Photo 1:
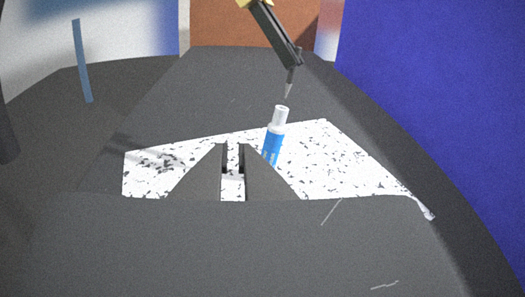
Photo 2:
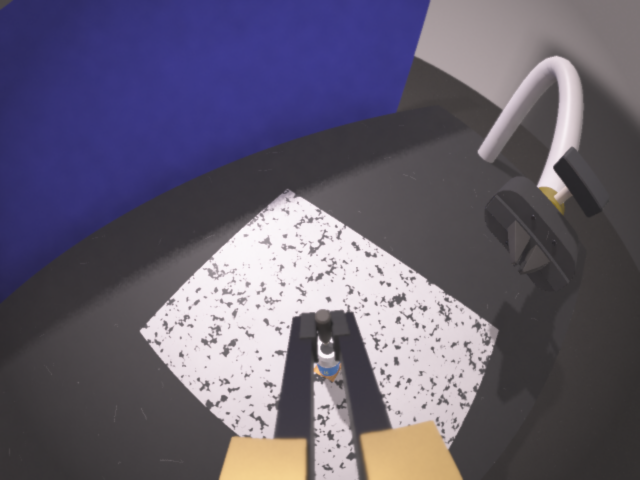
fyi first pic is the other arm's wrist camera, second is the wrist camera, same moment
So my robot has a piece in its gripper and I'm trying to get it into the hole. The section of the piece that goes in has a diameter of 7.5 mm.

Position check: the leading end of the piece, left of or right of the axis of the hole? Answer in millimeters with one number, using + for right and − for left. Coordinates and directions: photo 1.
0

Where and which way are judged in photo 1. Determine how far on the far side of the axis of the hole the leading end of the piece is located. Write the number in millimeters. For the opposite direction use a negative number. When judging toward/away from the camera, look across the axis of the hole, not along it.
1

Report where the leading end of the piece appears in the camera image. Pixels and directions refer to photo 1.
[285, 98]

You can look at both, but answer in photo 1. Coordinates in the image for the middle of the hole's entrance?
[282, 107]

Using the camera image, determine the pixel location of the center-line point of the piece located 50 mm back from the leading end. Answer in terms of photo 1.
[296, 57]

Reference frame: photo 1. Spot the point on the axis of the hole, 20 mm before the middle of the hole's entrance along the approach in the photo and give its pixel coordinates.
[286, 92]

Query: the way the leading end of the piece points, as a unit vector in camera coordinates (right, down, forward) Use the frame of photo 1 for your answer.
[-0.22, 0.85, 0.49]

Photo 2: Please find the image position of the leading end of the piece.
[326, 344]

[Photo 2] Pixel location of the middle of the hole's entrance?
[327, 347]

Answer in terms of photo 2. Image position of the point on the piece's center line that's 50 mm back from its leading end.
[323, 323]

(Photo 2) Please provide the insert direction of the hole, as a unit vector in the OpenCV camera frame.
[0.04, 0.60, 0.80]

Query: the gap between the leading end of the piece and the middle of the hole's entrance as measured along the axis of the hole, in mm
12 mm

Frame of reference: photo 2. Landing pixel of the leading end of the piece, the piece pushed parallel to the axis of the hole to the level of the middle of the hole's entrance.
[326, 347]

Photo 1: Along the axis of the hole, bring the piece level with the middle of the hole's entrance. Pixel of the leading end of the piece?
[282, 107]
